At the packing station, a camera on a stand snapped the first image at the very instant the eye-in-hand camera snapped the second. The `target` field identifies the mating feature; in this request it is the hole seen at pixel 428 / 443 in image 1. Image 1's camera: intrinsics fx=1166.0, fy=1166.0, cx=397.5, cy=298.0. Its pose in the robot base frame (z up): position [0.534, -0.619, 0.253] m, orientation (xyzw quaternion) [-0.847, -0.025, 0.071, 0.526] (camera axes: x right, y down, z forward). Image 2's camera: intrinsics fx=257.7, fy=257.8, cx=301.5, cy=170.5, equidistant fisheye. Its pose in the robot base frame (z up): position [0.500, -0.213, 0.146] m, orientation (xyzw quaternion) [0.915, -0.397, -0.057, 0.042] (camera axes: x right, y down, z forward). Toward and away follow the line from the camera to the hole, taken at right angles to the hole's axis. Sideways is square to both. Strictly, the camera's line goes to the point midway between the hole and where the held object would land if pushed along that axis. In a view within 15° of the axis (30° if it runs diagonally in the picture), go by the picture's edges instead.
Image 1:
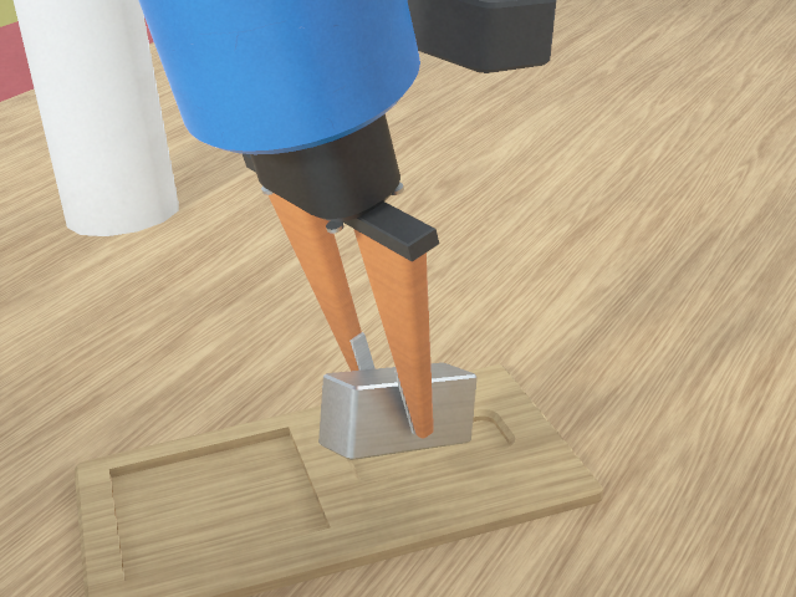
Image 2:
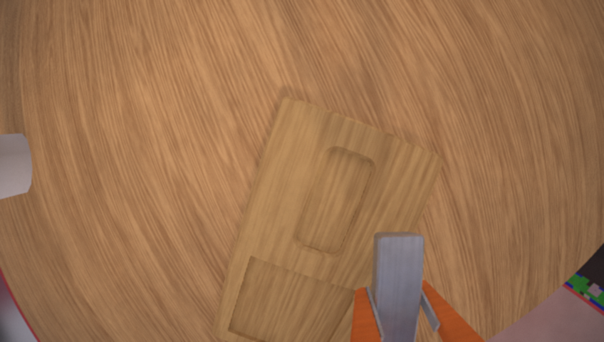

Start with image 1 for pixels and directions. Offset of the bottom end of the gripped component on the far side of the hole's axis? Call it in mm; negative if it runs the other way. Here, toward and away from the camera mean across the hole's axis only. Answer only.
-42
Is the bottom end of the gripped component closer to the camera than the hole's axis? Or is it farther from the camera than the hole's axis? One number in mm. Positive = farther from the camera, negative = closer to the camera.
-42
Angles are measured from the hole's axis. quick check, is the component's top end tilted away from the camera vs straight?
yes
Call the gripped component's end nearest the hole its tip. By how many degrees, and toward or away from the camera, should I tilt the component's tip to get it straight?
16 degrees, away from the camera.
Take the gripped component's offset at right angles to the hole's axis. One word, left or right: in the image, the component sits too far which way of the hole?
left
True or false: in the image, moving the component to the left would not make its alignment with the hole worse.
False
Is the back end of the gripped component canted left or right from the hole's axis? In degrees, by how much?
Right, 10°
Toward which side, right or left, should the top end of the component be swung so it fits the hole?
left
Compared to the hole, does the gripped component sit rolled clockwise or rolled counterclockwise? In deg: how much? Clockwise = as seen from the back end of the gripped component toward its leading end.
Counterclockwise, 20°
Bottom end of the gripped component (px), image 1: [396, 443]
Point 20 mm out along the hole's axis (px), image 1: [424, 399]
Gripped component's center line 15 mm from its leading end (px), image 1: [399, 401]
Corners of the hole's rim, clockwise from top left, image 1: [345, 444], [489, 409], [514, 443], [363, 481]
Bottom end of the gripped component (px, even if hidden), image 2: [390, 282]
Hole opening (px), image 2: [334, 205]
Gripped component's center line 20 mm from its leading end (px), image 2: [397, 293]
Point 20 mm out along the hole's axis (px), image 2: [336, 215]
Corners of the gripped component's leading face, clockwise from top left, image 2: [375, 233], [410, 233], [403, 327], [369, 327]
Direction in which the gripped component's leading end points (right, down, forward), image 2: [0.19, 0.18, 0.96]
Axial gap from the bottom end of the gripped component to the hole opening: 29 mm
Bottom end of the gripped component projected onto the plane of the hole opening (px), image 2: [379, 258]
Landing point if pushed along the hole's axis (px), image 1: [404, 513]
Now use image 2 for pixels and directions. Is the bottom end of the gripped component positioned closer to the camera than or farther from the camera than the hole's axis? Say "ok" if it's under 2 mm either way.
Farther
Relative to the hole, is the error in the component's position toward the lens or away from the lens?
Away from the lens
